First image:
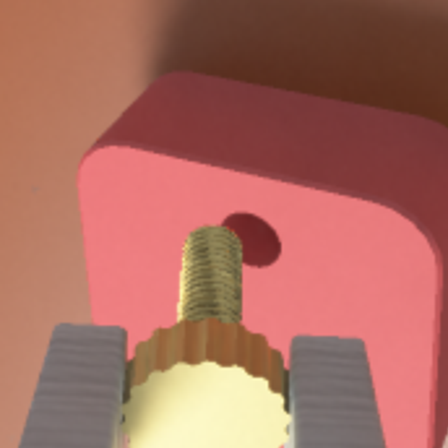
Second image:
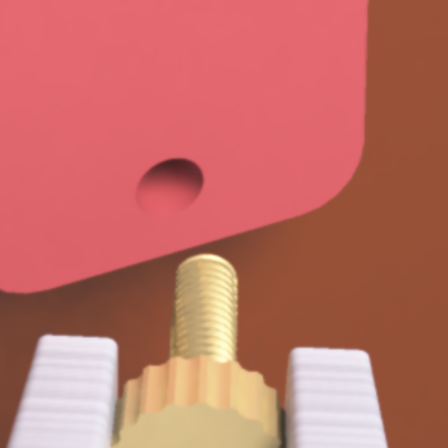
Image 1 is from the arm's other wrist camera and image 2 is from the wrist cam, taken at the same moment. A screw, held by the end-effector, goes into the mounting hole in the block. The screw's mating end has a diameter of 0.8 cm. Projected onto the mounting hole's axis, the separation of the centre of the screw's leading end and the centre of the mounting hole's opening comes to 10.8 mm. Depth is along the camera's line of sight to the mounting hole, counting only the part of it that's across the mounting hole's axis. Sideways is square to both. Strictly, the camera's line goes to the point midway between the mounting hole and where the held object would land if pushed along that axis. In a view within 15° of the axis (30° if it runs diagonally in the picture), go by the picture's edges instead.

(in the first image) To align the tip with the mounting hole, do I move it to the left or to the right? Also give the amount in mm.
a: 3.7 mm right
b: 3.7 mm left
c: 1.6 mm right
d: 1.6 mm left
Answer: a

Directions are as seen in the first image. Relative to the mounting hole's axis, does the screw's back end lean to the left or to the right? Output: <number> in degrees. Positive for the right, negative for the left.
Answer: 21.0

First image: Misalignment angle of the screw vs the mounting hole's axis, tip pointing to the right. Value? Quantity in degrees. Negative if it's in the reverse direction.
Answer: -21.0

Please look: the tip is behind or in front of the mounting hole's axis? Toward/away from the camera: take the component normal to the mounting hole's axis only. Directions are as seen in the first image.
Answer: in front

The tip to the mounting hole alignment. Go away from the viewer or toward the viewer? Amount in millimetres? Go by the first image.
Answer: away, 5.4 mm

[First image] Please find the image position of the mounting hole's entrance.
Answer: (250, 240)

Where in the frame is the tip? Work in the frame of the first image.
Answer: (212, 246)

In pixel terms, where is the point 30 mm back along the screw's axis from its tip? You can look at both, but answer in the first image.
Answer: (205, 423)

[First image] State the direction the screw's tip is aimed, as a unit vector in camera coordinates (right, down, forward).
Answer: [0.04, -0.50, 0.86]

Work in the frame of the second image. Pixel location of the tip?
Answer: (206, 276)

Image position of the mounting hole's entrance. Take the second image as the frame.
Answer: (169, 187)

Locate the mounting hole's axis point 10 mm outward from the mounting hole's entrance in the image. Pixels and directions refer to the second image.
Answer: (196, 235)

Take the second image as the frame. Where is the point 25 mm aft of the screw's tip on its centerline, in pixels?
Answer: (199, 429)

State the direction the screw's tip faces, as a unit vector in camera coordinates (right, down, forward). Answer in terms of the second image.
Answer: [0.04, -0.50, 0.86]

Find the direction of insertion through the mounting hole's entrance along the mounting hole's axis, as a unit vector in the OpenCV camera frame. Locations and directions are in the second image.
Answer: [-0.35, -0.49, 0.80]

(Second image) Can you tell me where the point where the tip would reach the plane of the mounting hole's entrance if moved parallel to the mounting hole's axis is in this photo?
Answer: (177, 224)

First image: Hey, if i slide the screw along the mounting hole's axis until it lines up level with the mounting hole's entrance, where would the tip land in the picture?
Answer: (244, 201)

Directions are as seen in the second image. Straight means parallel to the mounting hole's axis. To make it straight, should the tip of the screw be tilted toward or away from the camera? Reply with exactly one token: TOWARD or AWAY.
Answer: TOWARD

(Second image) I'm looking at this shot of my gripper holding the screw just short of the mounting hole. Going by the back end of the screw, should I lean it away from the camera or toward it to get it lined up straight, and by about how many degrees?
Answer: Away from the camera, 10.1°
